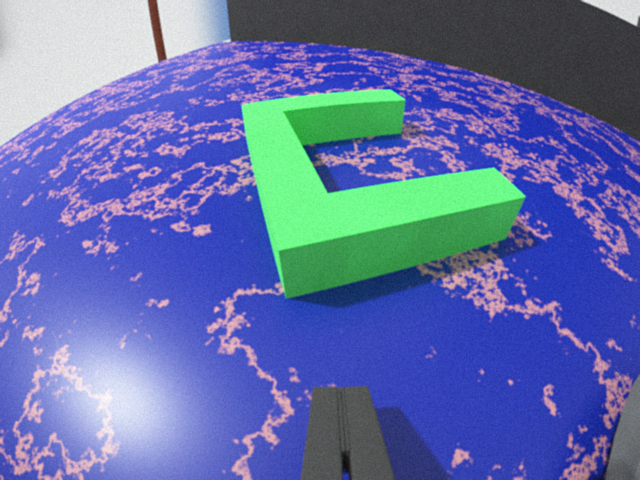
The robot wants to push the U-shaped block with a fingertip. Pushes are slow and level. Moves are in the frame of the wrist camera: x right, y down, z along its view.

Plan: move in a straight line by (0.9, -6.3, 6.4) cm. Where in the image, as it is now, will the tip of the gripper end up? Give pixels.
(350, 218)

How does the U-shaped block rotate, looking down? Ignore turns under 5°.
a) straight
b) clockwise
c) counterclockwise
a

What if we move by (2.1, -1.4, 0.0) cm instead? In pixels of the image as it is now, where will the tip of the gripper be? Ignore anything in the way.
(405, 357)
